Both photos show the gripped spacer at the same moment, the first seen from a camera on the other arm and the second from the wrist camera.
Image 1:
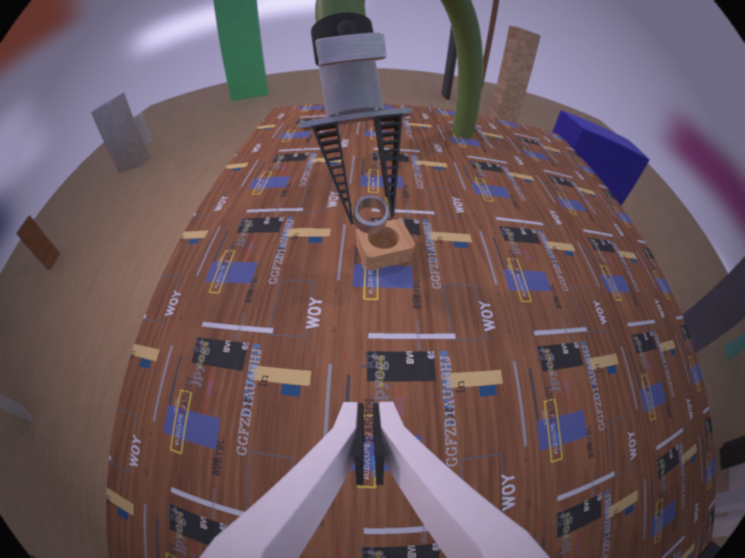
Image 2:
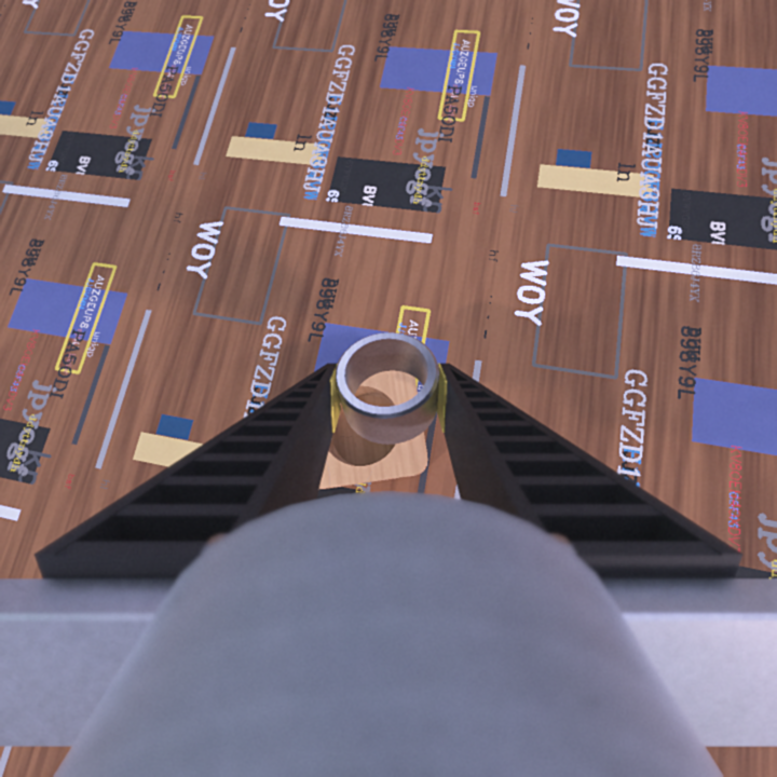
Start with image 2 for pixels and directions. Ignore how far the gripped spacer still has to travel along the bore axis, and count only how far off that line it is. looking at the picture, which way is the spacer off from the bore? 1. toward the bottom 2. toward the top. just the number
2

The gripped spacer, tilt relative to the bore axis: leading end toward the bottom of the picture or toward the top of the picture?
Down

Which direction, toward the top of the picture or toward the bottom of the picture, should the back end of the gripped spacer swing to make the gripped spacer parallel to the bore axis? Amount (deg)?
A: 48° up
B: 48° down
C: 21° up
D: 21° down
D

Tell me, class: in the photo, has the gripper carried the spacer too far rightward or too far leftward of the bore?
It has carried it too far rightward.

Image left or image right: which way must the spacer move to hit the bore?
Image left

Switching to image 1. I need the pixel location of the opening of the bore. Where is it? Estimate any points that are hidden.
(383, 237)

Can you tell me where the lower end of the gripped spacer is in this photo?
(370, 218)

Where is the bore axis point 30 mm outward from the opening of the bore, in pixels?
(385, 217)

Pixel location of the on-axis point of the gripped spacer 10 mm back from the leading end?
(371, 214)

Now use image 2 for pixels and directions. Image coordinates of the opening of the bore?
(360, 425)

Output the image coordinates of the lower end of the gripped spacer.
(390, 401)

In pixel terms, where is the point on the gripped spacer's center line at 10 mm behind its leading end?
(388, 386)

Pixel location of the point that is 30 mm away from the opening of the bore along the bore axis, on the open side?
(347, 415)

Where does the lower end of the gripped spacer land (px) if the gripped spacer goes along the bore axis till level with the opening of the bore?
(397, 415)

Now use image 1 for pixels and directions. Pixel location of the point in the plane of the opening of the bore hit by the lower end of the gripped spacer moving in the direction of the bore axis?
(369, 241)

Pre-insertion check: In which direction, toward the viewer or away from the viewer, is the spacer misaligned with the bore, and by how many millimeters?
Toward the viewer, 7.8 mm
